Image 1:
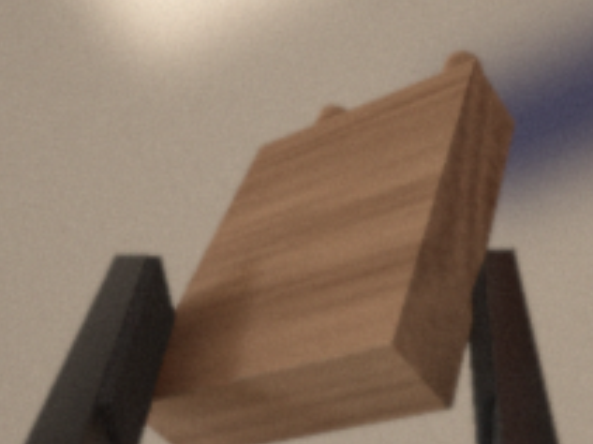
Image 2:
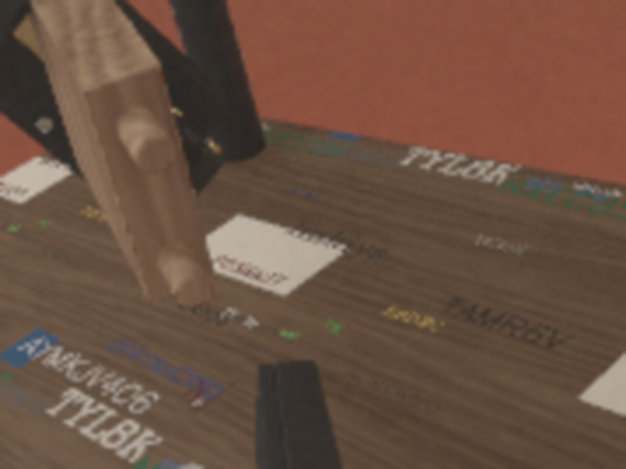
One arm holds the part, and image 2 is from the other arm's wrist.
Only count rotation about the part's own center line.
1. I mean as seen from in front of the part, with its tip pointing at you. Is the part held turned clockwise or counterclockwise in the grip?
clockwise
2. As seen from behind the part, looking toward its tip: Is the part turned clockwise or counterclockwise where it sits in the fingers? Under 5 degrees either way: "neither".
counterclockwise
